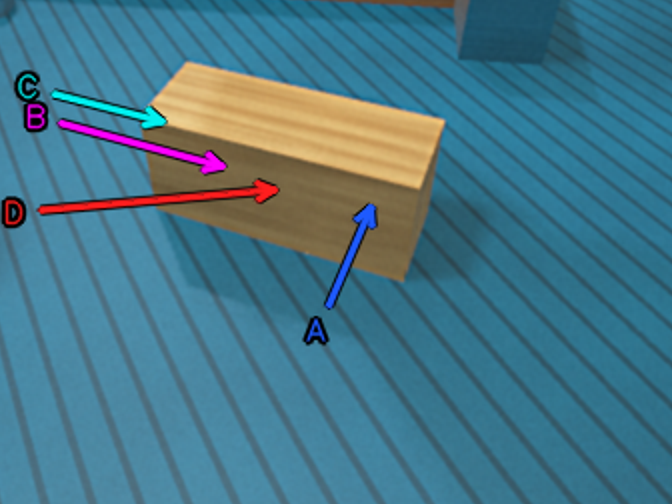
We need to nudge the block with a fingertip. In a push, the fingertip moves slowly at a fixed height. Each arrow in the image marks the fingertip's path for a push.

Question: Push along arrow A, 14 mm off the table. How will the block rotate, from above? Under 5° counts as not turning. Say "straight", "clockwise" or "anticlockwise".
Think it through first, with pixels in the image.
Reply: The push goes from [328, 305] to [370, 207].
In the image, it goes mostly up.
The center of mass is at [290, 167]. Projected to the push's height, it's at [290, 175].
The push's line passes right of the center of mass.
Pushing up, right of the center of mass, turns it counterclockwise.
Answer: anticlockwise
